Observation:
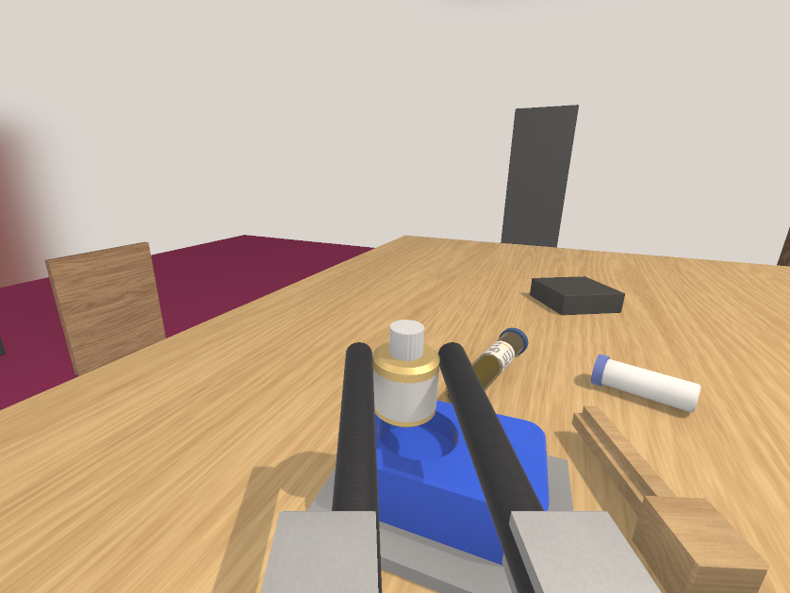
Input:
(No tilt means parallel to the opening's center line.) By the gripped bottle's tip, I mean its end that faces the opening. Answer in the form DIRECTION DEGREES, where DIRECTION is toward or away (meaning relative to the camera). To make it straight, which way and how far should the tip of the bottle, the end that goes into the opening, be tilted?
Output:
toward 2.2

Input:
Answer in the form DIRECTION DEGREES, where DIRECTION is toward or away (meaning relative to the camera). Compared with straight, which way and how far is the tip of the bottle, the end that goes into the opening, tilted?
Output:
away 2.2

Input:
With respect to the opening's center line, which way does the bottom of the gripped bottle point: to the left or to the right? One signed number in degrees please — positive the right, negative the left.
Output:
-0.5

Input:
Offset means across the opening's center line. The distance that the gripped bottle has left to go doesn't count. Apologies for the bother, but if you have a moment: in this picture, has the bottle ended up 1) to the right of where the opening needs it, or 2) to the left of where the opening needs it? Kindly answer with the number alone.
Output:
2

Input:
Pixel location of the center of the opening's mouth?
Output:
[417, 430]

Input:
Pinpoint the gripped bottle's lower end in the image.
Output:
[403, 408]

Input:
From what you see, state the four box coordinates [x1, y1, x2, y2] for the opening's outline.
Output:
[377, 406, 458, 460]

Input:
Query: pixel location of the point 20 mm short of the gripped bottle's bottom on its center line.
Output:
[405, 370]

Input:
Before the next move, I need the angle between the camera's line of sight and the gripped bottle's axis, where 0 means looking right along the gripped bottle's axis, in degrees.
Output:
52.6°

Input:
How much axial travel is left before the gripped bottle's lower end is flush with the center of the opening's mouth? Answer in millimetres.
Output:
12 mm

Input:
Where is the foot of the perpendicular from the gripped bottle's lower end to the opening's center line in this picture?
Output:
[418, 409]

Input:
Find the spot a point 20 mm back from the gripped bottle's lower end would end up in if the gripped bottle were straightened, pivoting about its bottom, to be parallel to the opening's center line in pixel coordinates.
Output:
[404, 369]

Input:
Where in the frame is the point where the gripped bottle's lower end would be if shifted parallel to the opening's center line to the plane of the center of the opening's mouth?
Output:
[402, 430]
